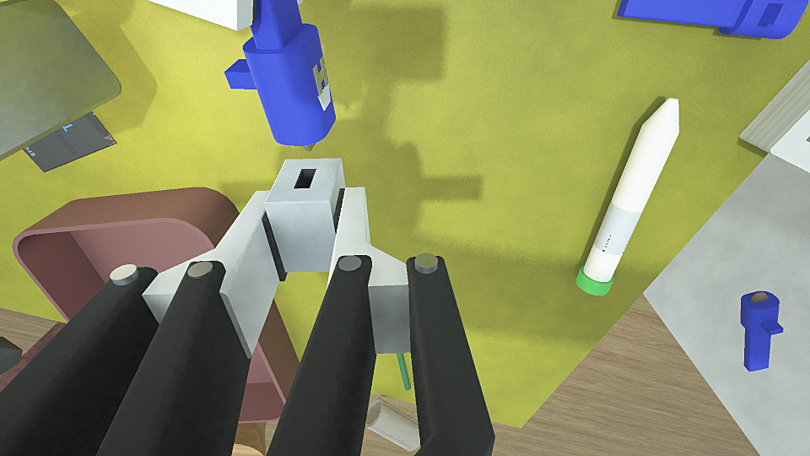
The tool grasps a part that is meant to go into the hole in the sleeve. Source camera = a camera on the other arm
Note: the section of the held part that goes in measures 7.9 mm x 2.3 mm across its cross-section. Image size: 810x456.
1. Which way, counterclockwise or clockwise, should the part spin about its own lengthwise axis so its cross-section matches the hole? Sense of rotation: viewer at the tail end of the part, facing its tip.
counterclockwise
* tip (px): (311, 147)
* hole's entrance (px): (305, 178)
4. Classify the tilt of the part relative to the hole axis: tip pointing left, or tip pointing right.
right
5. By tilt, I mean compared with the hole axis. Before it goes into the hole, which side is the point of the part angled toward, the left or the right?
It's angled toward the right.
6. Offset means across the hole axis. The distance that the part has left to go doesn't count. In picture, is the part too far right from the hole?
Yes
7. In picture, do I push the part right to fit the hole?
No
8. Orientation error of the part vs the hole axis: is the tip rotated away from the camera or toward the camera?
away
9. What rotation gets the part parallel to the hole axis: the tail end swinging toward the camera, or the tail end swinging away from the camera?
away
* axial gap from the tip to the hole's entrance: 6 mm
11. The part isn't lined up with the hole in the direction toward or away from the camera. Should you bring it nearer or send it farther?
Nearer
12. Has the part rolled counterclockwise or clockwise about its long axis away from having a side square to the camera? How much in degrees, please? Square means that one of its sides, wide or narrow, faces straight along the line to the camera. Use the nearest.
clockwise, 28.6°
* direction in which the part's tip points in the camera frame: [0.06, 0.70, 0.71]
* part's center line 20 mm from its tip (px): (290, 72)
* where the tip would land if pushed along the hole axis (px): (315, 168)
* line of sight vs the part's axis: 57.8°
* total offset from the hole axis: 5 mm
